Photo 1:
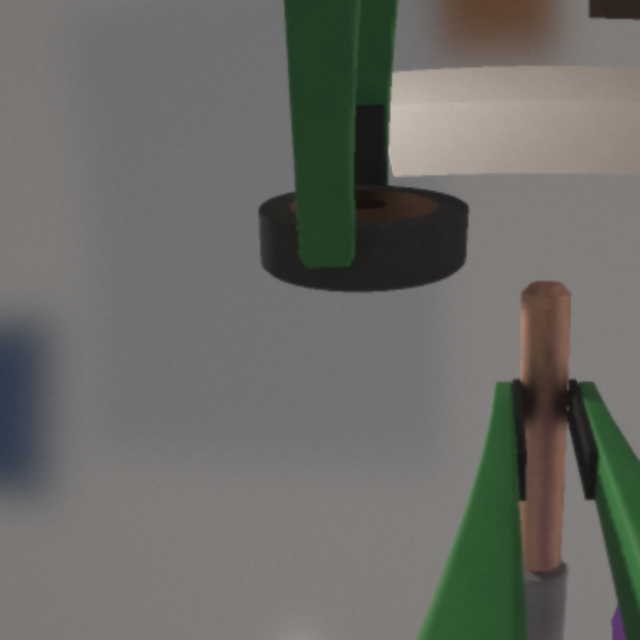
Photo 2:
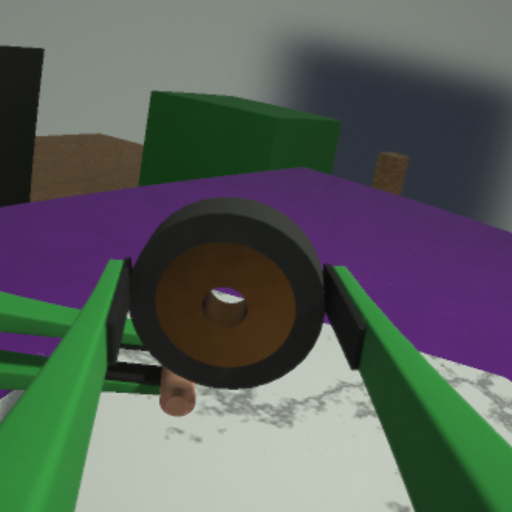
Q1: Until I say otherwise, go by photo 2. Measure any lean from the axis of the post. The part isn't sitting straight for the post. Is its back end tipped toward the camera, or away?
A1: Away
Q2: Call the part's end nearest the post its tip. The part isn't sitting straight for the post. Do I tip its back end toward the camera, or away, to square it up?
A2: Toward
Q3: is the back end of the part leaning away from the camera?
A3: yes
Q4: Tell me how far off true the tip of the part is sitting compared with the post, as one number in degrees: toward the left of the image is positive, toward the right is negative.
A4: -9°
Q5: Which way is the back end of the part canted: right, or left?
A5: It's canted left.
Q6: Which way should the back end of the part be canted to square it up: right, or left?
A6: It should be canted right.
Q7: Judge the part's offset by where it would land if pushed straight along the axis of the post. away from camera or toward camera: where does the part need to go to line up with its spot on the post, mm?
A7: away from camera, 32.4 mm
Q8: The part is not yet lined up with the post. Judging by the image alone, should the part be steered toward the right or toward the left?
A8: Toward the left
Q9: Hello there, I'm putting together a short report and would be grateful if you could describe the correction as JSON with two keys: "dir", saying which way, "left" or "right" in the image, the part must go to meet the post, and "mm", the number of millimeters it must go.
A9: {"dir": "left", "mm": 12.5}
